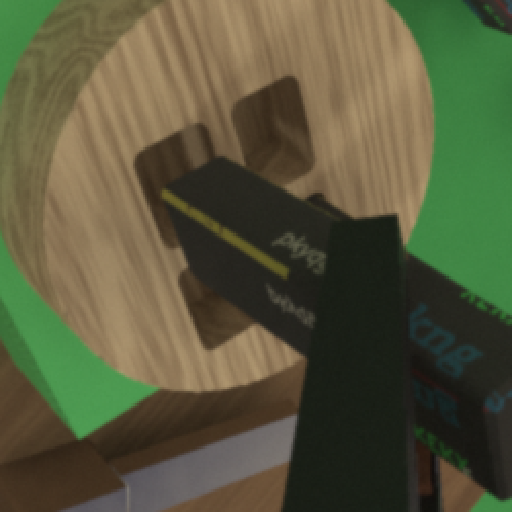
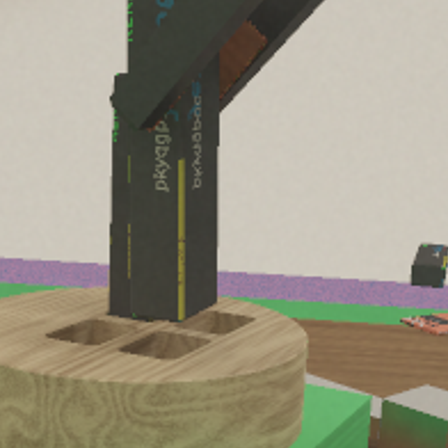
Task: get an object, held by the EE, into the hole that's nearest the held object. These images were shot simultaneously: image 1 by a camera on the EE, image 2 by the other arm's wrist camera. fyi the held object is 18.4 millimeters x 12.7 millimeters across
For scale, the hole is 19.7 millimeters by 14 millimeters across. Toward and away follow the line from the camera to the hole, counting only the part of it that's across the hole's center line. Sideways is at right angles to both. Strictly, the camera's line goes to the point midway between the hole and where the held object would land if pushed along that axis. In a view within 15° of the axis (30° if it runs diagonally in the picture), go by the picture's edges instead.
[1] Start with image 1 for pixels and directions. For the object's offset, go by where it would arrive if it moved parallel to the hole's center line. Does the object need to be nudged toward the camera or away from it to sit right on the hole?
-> Toward it
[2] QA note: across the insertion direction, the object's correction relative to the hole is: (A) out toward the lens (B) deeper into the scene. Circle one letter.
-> A
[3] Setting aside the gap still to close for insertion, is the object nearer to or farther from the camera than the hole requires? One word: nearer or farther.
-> farther
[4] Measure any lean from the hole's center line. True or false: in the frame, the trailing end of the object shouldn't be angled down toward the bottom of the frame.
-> False
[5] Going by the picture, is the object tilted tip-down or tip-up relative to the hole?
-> tip-down
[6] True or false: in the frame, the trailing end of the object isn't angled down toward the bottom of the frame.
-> True
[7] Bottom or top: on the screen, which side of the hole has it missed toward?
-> bottom
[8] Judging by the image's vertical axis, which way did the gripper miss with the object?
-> Down
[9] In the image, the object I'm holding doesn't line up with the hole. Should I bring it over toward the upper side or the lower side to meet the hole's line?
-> upper
